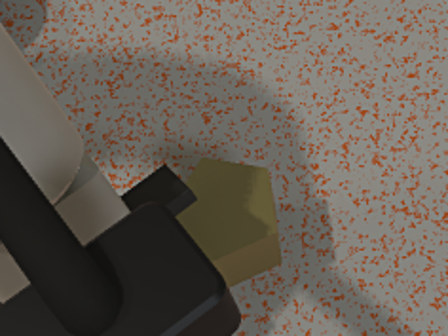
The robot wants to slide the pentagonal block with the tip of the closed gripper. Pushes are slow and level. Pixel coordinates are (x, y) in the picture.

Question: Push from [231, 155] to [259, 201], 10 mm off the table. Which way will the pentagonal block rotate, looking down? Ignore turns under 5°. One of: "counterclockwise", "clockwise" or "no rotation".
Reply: clockwise

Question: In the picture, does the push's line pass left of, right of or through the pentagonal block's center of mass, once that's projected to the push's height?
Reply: Right of it

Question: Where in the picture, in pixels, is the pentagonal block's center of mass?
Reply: [230, 223]
